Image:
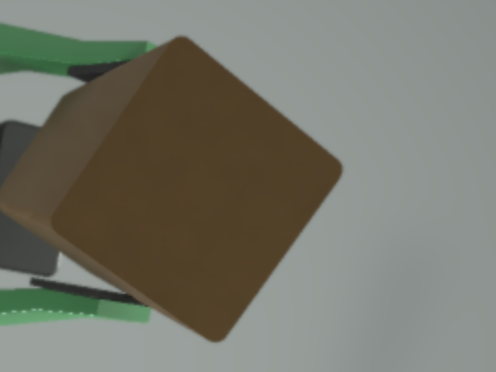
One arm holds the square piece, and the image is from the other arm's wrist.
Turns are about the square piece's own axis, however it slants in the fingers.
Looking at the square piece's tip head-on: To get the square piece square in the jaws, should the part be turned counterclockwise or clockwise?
counterclockwise
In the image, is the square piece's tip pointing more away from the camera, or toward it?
toward
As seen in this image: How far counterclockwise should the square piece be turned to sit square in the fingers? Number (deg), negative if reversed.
24
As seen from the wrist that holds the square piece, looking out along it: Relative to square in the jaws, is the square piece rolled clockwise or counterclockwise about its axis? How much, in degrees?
24° counterclockwise
